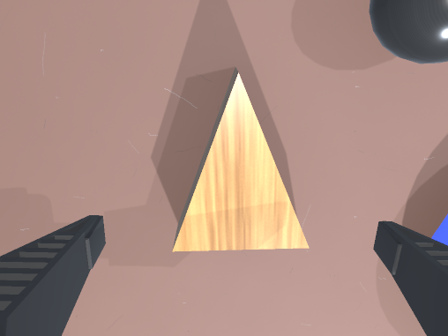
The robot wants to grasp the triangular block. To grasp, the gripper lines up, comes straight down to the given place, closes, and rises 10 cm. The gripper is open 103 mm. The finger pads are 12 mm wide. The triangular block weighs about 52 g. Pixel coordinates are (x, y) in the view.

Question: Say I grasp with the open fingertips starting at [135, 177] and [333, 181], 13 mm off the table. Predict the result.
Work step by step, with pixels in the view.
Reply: Way in: clear.
The fingers overlap it by 15 mm from their tips.
Width at the pads: 47 mm
Once gripped, the pads press on it about 20° from head-on.
Weight: about 52 g
Center of mass: [238, 185], 3 mm horizontally from the middle of where it's gripped
The pads can hold that.
Answer: It's held firmly, and lifts cleanly.
